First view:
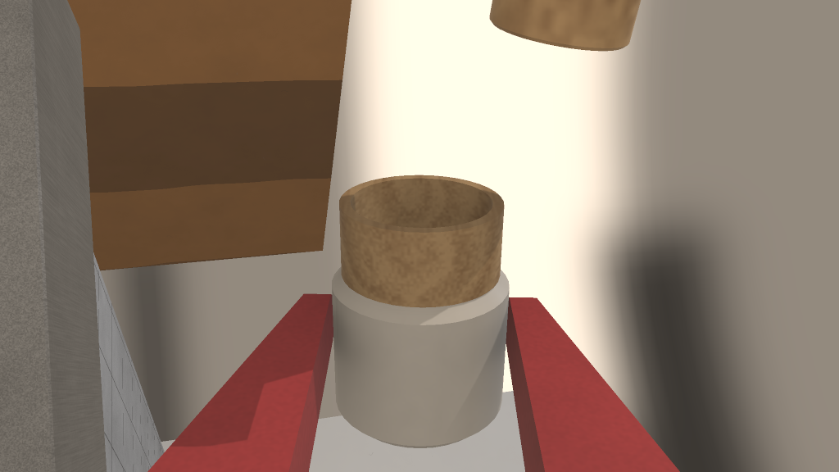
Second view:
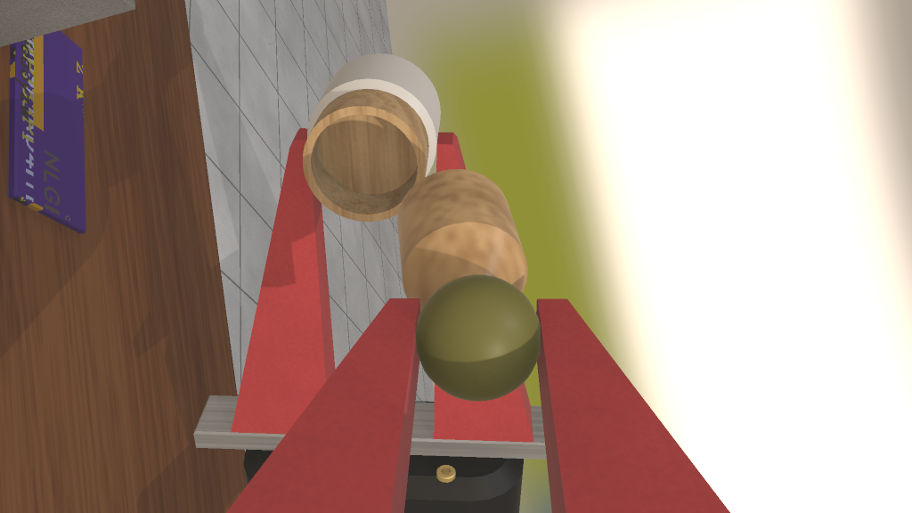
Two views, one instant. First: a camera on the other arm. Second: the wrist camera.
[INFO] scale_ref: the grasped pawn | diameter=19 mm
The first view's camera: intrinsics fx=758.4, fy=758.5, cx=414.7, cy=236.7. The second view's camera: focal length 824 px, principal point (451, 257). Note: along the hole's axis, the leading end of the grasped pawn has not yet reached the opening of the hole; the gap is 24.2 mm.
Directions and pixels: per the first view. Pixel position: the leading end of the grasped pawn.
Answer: (557, 32)
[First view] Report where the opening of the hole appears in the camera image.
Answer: (421, 200)
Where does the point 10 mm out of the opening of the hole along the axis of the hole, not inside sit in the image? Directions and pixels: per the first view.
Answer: (422, 134)
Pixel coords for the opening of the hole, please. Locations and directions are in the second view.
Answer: (364, 165)
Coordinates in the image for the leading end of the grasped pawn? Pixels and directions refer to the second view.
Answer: (453, 218)
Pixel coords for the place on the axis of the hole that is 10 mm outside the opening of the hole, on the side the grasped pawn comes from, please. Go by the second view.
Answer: (357, 186)
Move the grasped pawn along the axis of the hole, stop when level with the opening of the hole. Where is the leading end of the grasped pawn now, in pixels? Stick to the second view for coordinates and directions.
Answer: (456, 165)
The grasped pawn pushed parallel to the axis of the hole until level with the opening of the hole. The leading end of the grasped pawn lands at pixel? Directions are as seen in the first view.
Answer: (544, 201)
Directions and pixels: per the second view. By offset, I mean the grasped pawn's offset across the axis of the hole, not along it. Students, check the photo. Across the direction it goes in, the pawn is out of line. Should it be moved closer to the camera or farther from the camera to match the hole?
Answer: Farther
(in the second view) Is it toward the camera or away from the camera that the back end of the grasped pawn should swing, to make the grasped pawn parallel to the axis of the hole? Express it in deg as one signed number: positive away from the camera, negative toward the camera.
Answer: -3
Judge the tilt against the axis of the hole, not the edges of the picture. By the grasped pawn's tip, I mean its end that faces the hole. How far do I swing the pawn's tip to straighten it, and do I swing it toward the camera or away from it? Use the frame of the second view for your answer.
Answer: 3°, away from the camera
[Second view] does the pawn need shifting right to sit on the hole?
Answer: no
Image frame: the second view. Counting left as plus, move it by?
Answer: 17.6 mm
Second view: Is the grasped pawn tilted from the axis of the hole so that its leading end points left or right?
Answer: Left
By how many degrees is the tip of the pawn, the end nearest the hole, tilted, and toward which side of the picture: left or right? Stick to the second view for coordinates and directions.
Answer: 8° to the left
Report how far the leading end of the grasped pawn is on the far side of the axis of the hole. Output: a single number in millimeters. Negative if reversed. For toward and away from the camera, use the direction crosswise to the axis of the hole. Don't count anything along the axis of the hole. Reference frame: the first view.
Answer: 2.2
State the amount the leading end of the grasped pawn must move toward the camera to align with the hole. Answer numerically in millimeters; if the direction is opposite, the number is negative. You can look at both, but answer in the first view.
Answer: 2.2
